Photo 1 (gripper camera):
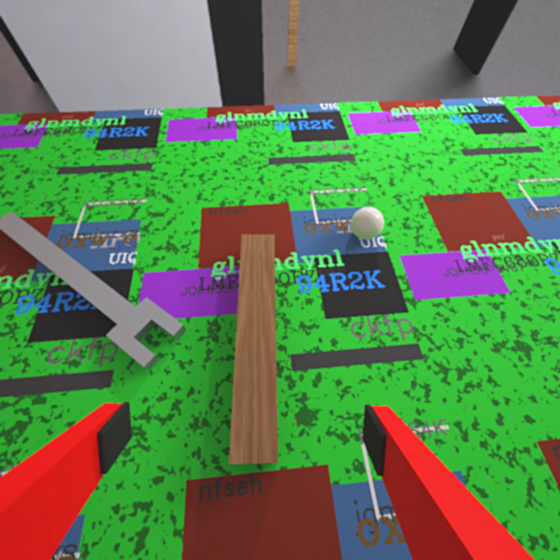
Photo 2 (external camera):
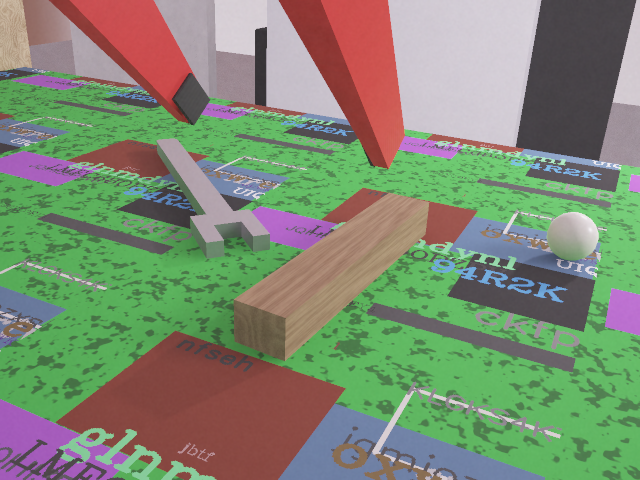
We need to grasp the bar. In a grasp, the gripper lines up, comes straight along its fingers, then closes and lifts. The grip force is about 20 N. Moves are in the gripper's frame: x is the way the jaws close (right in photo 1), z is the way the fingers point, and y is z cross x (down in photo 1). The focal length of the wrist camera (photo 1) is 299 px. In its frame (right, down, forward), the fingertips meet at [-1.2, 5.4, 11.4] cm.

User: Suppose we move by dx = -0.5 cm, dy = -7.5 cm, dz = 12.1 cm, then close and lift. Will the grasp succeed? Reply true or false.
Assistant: false
